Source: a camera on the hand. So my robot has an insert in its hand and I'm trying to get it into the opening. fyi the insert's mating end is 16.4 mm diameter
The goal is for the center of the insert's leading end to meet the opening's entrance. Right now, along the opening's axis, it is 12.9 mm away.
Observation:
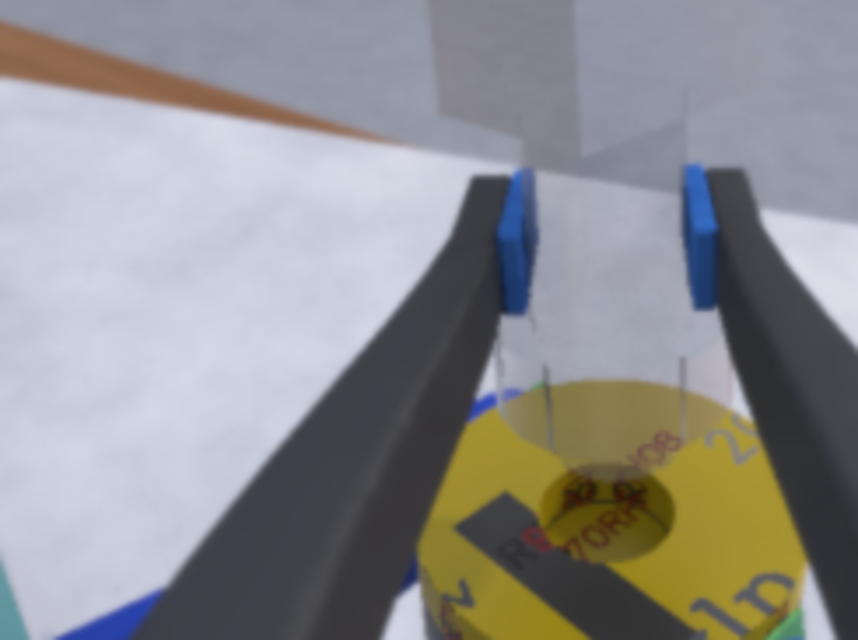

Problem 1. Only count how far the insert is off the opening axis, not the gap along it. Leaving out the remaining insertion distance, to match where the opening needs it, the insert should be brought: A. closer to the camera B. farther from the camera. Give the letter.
B
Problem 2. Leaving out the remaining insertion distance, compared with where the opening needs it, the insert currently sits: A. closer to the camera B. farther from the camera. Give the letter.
A
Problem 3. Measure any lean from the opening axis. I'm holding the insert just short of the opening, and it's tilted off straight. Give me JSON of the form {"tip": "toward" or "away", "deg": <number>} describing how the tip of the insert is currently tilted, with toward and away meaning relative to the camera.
{"tip": "toward", "deg": 4.8}
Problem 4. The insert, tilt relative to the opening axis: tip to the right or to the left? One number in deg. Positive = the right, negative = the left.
+2.9
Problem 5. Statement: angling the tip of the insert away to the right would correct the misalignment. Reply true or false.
false
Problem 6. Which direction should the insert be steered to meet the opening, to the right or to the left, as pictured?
It should be steered to the left.
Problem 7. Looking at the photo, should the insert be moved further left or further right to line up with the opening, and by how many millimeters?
Further left, 1.1 mm
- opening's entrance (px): [607, 510]
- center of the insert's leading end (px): [617, 438]
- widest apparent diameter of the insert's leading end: 130 px
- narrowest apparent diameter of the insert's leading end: 78 px
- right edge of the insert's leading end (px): [682, 437]
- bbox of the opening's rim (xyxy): [538, 462, 675, 563]
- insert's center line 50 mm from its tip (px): [602, 30]
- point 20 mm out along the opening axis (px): [609, 382]
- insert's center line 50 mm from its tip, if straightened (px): [626, 41]
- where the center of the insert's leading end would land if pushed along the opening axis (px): [615, 520]
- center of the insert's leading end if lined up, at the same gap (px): [608, 429]
